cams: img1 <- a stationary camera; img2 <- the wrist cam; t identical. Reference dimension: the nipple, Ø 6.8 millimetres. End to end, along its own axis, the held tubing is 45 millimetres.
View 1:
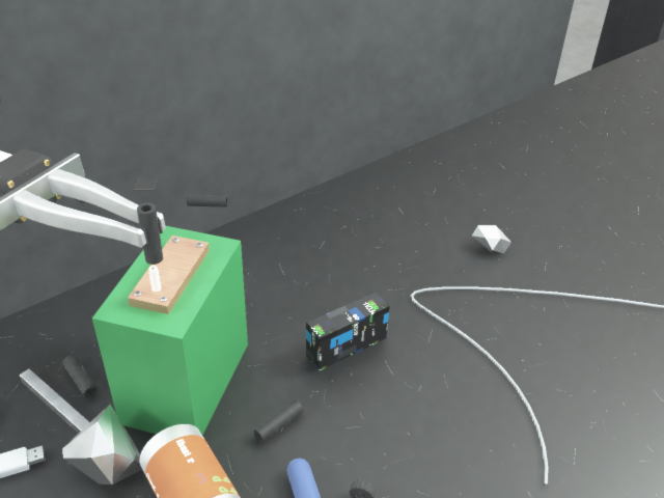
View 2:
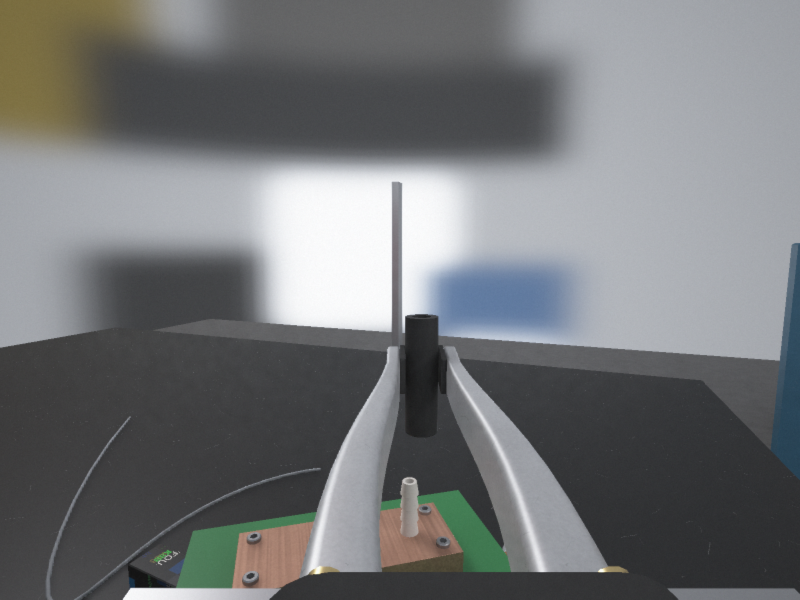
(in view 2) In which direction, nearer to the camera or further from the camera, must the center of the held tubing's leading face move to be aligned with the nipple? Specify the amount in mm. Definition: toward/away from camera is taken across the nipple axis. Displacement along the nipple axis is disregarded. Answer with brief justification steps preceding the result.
View 2: bottom at [421, 431], nipple at [409, 481]
View 1: bottom at [154, 259], nipple at [152, 268]
Let g be the gap along the axis, d the offset away from view 2's camera, and s the offset to the right in view 2
s ≈ 4.4 mm
In view 2 it looks 17.8 mm out along the axis: 0.88 g + 0.48 d - 0.01 s = 17.8
In view 1 it looks 6.3 mm out along the axis: 0.76 g - 0.49 d - 0.42 s = 6.3
Solving: g = 15.9 mm, d = 8.0 mm
Answer: 8.0 mm nearer

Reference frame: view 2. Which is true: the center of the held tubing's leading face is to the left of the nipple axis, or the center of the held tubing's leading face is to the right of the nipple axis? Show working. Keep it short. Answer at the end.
Bottom at [421, 431], nipple at [409, 481]
Gap along the axis ≈ 15.8 mm
Pushed straight on, it lands at [421, 470]
Its miss has a component of 11.5 px to the right
Scale that way ≈ 2.64 px/mm
Offset = 11.5 / 2.64 = 4.4 mm
Answer: Right
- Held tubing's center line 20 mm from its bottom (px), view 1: [150, 237]
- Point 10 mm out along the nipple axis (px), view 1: [151, 257]
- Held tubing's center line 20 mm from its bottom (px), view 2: [421, 380]
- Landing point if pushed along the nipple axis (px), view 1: [157, 275]
